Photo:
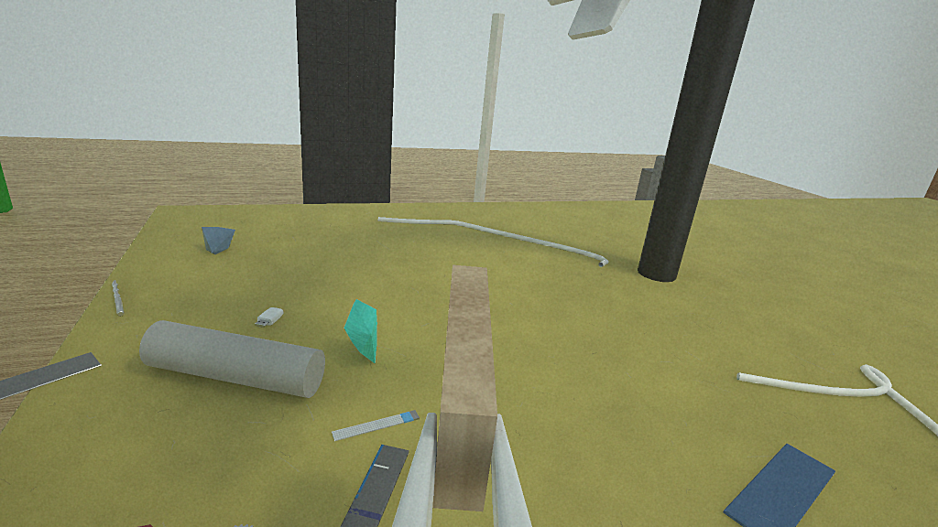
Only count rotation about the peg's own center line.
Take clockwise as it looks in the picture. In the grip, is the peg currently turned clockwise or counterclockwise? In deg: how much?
4.3 deg clockwise
